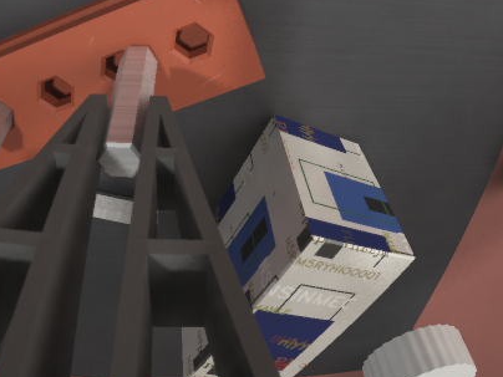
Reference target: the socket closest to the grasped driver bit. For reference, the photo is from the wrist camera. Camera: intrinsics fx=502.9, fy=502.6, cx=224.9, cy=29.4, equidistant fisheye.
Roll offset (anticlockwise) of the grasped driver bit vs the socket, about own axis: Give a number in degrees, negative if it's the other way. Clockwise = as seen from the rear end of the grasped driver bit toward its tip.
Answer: -23
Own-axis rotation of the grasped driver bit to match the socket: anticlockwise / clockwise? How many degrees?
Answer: Anticlockwise, 23°
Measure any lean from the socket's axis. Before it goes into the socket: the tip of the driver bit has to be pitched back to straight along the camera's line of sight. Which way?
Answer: Away from the lens
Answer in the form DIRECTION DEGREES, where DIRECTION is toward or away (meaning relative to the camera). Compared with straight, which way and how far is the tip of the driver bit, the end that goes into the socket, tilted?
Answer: toward 2
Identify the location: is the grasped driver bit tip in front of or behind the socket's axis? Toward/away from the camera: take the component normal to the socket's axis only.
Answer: In front
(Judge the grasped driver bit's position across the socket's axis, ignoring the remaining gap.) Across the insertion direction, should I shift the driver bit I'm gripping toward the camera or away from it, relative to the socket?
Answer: I should shift it away from the camera.
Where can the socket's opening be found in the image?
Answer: x=120, y=70
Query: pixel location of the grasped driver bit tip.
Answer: x=138, y=60
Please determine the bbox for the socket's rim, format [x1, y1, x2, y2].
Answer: [104, 54, 137, 85]
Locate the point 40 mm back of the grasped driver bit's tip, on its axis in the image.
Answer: x=120, y=160
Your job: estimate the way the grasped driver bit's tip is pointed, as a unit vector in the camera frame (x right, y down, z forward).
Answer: [-0.06, -0.42, 0.91]
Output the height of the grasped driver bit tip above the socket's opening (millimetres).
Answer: 2.0 mm
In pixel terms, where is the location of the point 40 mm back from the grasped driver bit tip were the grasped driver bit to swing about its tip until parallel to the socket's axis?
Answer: x=124, y=155
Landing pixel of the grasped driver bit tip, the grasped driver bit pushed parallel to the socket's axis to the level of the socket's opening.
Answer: x=139, y=56
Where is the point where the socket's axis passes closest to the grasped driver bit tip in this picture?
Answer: x=119, y=73
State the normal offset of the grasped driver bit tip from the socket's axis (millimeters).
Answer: 6.5 mm
